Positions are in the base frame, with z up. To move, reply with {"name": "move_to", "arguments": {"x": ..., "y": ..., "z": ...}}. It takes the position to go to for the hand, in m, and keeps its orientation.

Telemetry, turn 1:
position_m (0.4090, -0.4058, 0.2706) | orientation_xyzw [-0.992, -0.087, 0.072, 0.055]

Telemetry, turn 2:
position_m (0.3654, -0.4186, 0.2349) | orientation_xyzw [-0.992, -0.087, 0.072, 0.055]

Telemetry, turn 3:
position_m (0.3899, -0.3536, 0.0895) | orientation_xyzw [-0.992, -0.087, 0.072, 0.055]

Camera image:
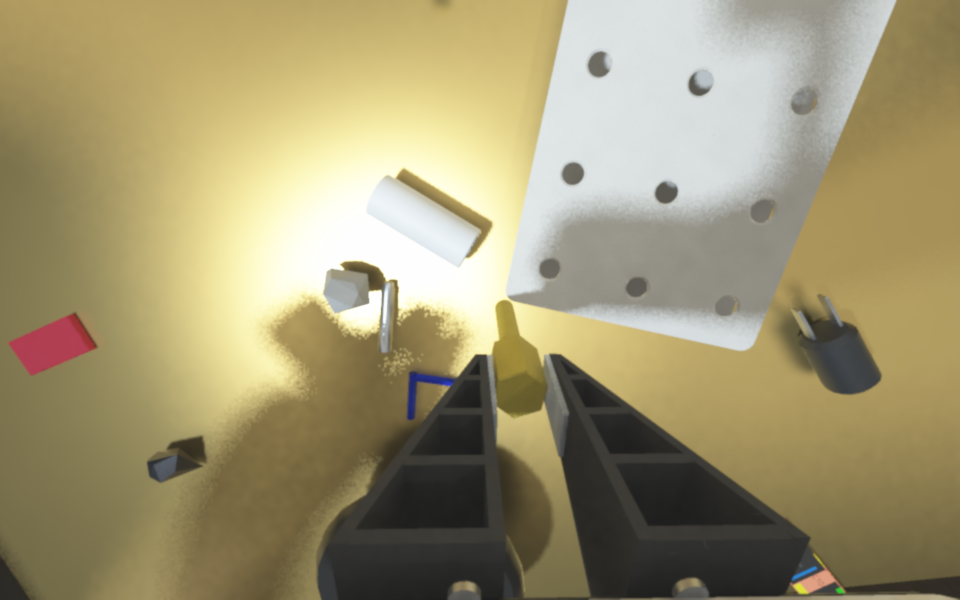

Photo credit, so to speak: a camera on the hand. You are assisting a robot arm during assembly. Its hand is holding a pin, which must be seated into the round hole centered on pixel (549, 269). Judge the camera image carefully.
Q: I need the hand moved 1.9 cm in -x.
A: {"name": "move_to", "arguments": {"x": 0.3709, "y": -0.3536, "z": 0.0895}}
